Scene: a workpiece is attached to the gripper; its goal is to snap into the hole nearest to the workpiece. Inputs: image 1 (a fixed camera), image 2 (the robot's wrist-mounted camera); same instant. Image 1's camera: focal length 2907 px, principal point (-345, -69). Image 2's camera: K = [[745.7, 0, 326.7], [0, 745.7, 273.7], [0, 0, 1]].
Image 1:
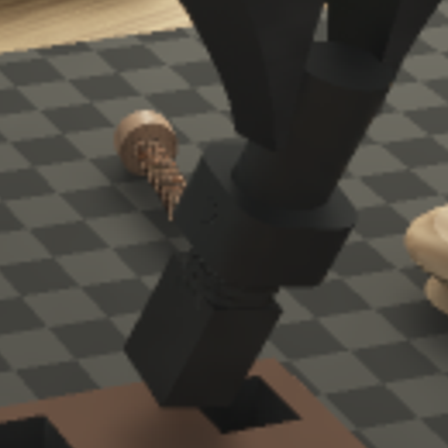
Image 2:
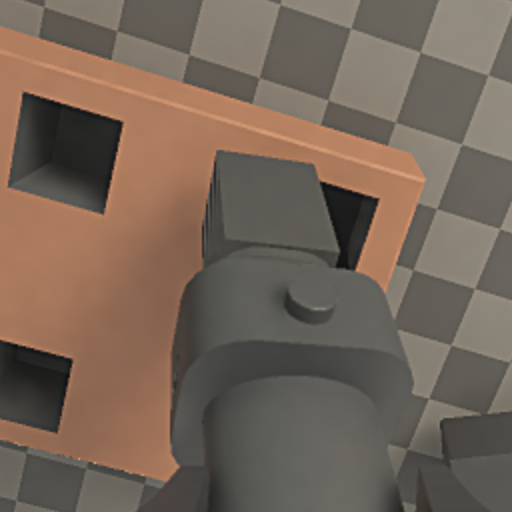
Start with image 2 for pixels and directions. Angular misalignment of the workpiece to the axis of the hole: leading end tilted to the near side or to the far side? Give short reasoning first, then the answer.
Leading end at (256, 196)
50 mm back along its center line: (289, 404)
If it were straight, that would be at (219, 301)
The difference has a component of 102.2 px to the far side
At about 7.33 px/mm, that's 102.2 / 7.33 = 13.9 mm
Its tail end leans asin(13.9 / 50) = 16° that way, so its leading end points to the near side
Final answer: Near side

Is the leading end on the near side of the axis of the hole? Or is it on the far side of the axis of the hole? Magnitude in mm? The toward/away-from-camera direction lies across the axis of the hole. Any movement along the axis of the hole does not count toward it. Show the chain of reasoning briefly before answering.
Image 2: leading end at (256, 196), hole at (319, 229)
Image 1: leading end at (175, 379), hole at (240, 404)
Let g be the gap along the axis, d the offset away from image 2's camera, and s the offset to the right in image 2
s ≈ -12.6 mm
In image 2 it looks -5.7 mm out along the axis: 0.29 g + 0.95 d + 0.15 s = -5.7
In image 1 it looks 3.5 mm out along the axis: 0.86 g - 0.41 d + 0.31 s = 3.5
Solving: g = 5.8 mm, d = -5.8 mm
Final answer: 5.8 mm to the near side

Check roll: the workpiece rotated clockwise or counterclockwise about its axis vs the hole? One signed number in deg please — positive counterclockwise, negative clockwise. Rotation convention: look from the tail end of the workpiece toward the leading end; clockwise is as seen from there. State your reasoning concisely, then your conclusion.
Across its leading end, its midline runs from (210, 190) to (300, 201)
Matched to the hole, that would run from (211, 187) to (299, 204)
So it's rolled about 4° counterclockwise
Final answer: 4

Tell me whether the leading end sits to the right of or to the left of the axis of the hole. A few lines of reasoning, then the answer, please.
Leading end at (256, 196), hole at (319, 229)
Gap along the axis ≈ 5.9 mm
Pushed straight in, it lands at (258, 188)
Its miss has a component of 66.5 px left
Scale that way ≈ 5.29 px/mm
Offset = 66.5 / 5.29 = 12.6 mm
Final answer: Left

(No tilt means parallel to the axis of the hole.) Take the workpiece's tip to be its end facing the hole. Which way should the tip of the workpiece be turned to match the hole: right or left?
Right

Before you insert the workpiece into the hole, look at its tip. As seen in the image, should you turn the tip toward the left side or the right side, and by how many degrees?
The right side, 12 degrees

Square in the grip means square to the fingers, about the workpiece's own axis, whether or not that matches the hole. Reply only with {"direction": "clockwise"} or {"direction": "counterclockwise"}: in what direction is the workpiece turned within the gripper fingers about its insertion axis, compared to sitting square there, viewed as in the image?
{"direction": "clockwise"}

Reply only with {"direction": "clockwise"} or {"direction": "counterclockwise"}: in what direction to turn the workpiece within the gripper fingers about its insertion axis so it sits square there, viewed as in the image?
{"direction": "counterclockwise"}
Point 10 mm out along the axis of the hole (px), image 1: (244, 361)
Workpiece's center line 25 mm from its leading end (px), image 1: (224, 288)
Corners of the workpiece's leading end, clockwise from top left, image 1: (124, 352), (188, 351), (226, 406), (160, 408)
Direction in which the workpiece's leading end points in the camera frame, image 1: [-0.30, 0.81, 0.51]
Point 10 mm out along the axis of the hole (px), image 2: (318, 245)
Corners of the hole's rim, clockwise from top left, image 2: (286, 170), (380, 198), (350, 285), (260, 259)
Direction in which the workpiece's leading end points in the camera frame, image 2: [-0.16, -0.62, 0.77]
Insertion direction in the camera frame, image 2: [0.00, -0.34, 0.94]
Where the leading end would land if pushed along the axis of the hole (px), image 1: (173, 404)

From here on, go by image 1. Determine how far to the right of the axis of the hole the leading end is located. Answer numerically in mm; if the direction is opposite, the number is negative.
-13.6

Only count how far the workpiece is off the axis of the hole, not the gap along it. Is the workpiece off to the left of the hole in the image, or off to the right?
It's off to the left.
